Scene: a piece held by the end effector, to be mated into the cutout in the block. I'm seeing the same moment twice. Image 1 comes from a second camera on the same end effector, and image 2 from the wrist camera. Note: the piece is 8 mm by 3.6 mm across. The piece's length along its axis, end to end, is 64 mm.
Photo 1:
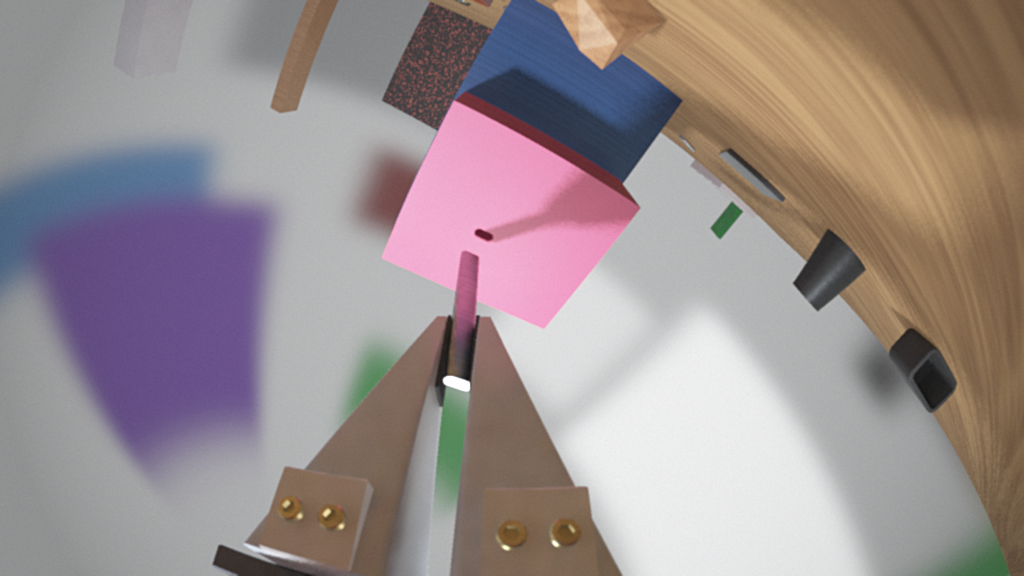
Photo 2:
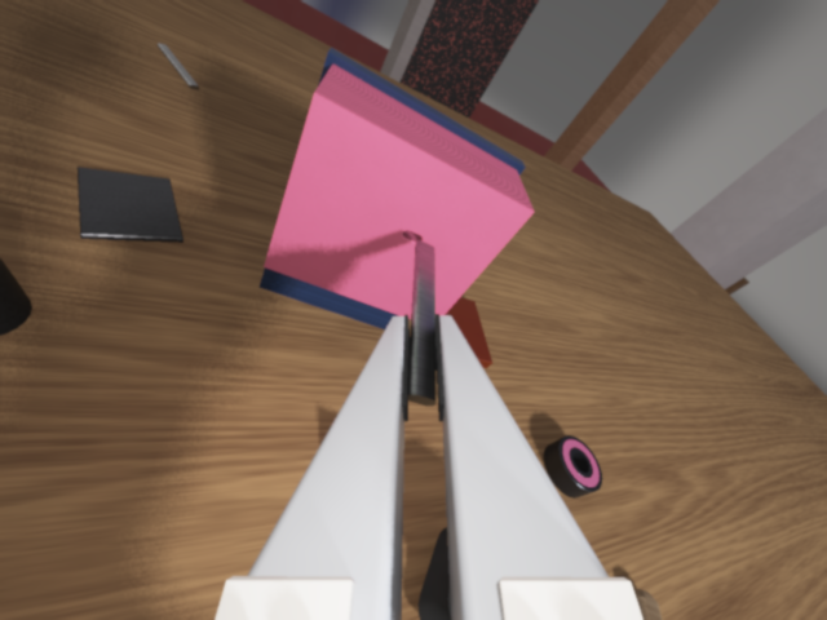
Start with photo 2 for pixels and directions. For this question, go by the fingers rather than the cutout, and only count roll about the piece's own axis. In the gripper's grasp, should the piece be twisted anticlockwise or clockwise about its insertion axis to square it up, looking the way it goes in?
Anticlockwise
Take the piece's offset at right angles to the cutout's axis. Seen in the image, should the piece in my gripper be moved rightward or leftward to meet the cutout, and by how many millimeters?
Leftward, 4.9 mm
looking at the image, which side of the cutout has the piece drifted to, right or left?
right
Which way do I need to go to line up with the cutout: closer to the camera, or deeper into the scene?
Deeper into the scene.
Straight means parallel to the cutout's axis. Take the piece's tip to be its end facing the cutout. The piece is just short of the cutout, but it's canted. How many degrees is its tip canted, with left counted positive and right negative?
-2°
